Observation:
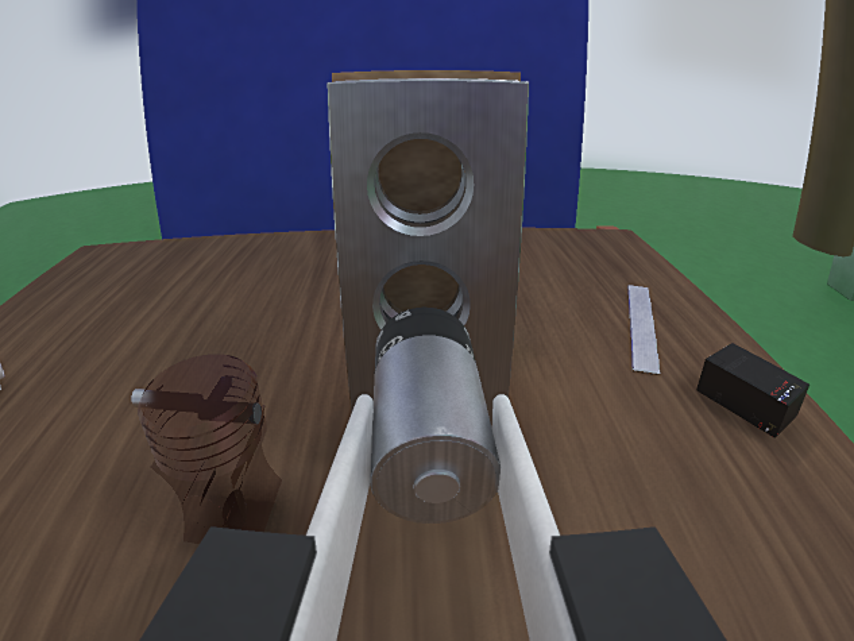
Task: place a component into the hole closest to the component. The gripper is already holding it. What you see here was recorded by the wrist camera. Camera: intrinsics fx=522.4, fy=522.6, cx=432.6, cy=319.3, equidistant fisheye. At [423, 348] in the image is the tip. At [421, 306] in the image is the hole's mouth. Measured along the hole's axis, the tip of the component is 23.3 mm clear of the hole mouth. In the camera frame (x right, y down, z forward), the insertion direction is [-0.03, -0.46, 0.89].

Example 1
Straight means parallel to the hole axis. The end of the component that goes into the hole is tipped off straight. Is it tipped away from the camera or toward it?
toward
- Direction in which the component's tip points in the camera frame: [-0.07, -0.49, 0.87]
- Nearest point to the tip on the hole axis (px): [422, 344]
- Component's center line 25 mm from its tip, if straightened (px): [425, 403]
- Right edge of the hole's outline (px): [463, 305]
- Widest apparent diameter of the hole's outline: 85 px
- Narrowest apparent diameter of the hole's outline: 76 px
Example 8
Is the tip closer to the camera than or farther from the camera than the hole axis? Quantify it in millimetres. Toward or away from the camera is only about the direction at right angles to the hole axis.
1 mm farther
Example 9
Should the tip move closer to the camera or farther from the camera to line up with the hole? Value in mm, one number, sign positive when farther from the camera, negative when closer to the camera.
-1
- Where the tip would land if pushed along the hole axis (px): [422, 310]
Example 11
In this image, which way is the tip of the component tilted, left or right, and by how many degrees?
Left, 2.0 degrees
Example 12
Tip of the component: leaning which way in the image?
Left
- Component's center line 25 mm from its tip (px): [428, 405]
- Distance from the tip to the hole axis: 1 mm
